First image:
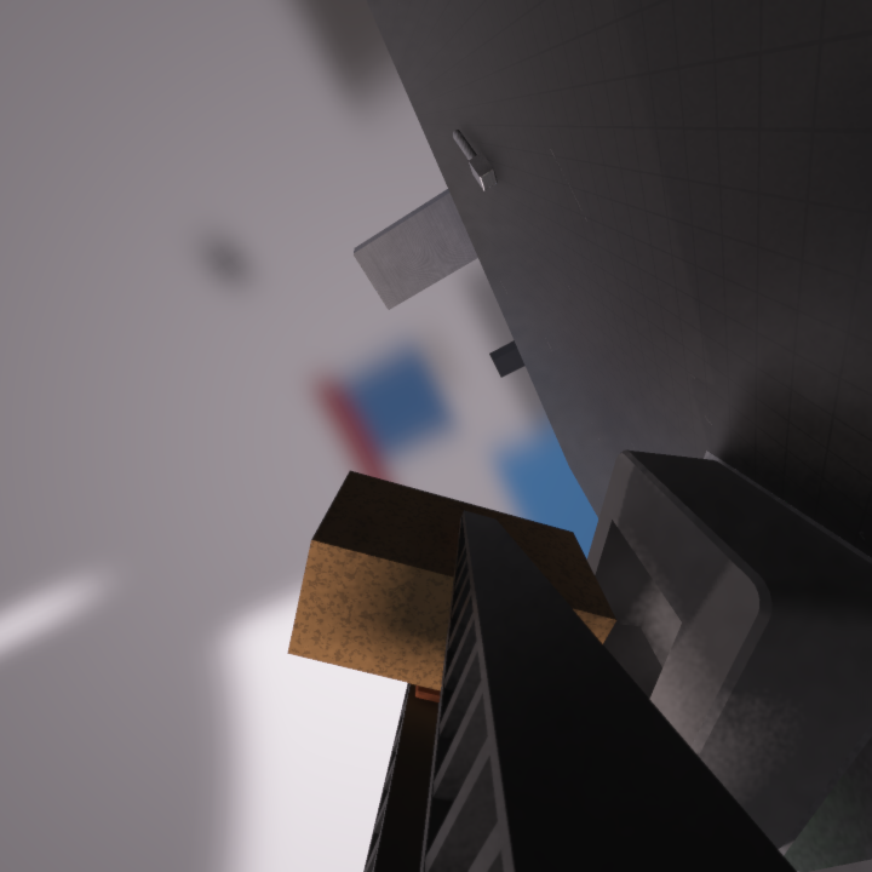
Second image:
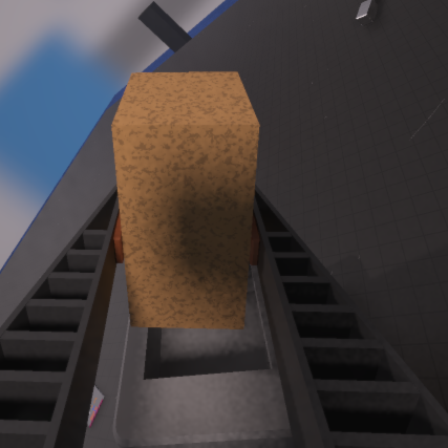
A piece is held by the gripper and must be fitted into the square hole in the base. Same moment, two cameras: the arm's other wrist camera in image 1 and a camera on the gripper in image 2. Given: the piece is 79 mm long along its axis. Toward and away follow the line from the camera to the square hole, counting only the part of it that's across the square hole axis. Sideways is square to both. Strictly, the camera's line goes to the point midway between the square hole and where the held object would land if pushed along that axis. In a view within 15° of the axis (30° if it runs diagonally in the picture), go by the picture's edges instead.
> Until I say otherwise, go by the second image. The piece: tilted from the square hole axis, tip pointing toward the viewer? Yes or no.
No

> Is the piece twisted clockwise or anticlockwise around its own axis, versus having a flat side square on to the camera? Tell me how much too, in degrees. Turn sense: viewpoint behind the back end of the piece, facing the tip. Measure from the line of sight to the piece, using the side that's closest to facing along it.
0 degrees

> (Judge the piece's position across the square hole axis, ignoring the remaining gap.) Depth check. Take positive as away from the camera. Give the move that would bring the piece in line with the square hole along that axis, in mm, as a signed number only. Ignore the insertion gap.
-4.0

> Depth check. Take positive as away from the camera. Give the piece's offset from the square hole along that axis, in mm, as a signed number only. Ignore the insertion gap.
+4.0

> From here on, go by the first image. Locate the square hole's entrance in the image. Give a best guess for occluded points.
(619, 620)

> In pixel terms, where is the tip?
(566, 617)

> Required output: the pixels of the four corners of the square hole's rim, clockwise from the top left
(612, 519), (682, 622), (629, 746), (581, 619)

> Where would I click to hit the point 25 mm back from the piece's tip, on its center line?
(491, 597)

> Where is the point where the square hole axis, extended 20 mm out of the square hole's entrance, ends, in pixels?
(554, 613)

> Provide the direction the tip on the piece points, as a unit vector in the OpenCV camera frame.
[0.96, 0.27, 0.06]

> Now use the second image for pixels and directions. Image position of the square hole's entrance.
(203, 309)

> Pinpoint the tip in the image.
(186, 276)

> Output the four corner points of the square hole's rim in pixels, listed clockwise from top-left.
(153, 267), (248, 255), (272, 368), (143, 379)

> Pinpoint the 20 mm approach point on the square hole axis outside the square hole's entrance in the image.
(194, 273)

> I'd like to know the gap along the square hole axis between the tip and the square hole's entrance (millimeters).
14.6

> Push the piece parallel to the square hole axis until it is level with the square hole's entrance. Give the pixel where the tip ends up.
(192, 302)

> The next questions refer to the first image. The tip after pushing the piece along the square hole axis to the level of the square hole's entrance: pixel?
(612, 622)

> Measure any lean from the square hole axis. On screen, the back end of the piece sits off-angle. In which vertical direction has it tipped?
Up

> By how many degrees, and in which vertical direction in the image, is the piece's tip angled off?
7° down
